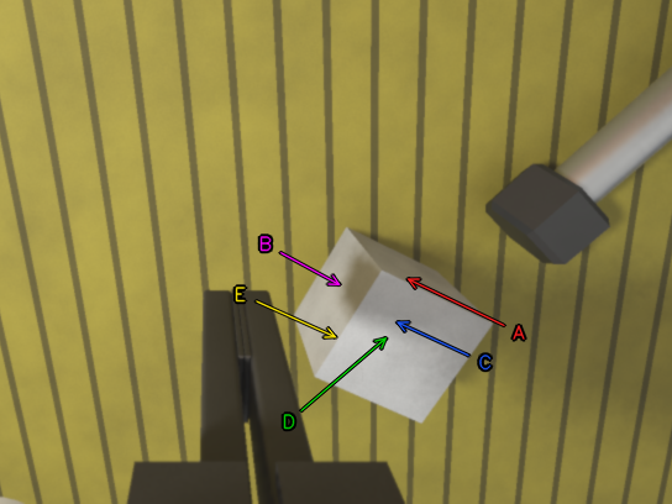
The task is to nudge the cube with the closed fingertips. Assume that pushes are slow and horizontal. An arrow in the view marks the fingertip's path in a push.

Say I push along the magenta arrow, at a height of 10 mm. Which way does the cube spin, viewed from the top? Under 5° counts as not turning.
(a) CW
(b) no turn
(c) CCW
b
